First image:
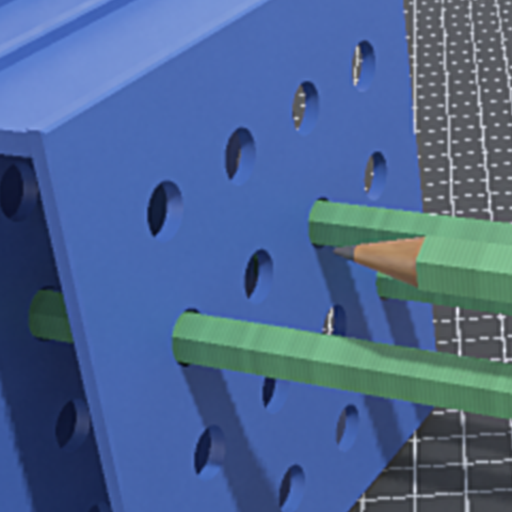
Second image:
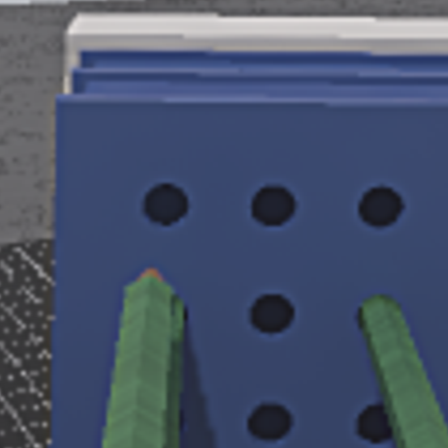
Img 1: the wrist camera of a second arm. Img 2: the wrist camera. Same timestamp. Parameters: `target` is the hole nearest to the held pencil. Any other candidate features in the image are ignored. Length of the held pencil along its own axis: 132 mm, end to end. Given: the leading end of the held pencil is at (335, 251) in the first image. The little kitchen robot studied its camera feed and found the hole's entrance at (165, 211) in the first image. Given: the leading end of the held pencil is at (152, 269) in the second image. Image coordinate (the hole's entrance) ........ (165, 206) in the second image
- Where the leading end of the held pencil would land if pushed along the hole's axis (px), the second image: (157, 216)
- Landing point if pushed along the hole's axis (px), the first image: (161, 227)
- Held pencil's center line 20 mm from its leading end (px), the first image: (495, 272)
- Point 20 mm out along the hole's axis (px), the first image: (309, 229)
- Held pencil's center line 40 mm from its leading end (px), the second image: (139, 393)
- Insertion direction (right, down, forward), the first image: [-0.90, -0.14, 0.40]

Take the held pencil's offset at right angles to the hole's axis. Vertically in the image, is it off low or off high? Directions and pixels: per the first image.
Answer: Low

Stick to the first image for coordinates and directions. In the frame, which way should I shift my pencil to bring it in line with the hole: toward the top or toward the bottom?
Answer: top
